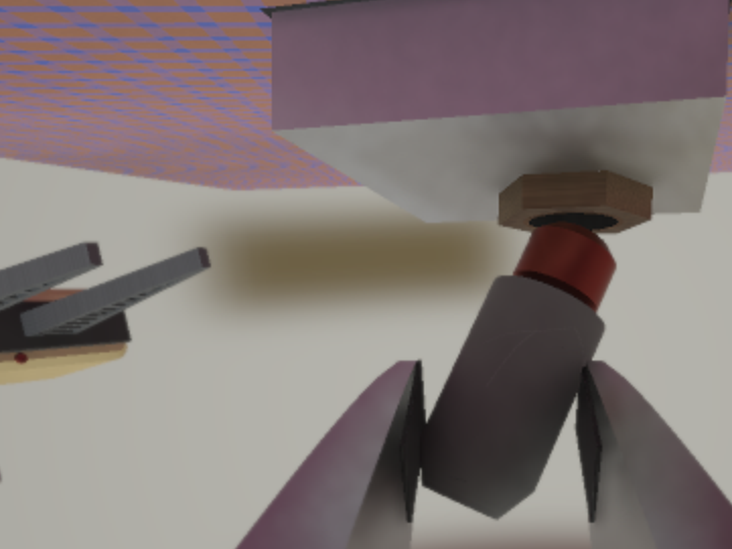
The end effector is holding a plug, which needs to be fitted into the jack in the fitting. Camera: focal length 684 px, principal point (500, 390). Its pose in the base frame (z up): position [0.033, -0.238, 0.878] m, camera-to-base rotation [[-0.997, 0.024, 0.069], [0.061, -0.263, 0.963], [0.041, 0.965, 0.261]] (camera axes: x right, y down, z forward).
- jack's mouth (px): (573, 222)
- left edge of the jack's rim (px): (528, 222)
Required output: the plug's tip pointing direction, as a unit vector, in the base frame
[-0.42, 0.41, -0.81]
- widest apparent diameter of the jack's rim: 90 px
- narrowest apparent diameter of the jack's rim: 18 px
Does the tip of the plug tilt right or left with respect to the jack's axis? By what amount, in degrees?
right, 22 degrees
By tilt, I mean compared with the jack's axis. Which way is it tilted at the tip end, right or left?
right
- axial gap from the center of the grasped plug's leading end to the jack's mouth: 5.1 mm
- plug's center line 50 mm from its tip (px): (465, 489)
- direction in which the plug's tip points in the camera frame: [0.41, -0.90, 0.16]
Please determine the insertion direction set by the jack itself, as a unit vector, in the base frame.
[-0.04, 0.22, -0.97]
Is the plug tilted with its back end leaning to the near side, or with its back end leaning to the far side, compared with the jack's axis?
near side
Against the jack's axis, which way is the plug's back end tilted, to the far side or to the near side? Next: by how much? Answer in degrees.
near side, 15 degrees
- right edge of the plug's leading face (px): (608, 251)
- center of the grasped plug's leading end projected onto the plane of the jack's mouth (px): (579, 212)
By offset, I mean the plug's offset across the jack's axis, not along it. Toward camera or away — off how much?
9.2 mm toward the camera.
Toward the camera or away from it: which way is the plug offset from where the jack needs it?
Toward
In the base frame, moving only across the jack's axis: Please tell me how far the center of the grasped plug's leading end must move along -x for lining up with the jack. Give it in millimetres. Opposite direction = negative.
-0.8
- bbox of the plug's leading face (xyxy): [549, 221, 608, 257]
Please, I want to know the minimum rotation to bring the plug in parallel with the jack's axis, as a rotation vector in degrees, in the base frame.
[-13, -22, -5]
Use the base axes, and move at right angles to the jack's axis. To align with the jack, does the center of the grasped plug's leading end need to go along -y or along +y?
+y
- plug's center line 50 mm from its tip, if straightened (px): (574, 508)
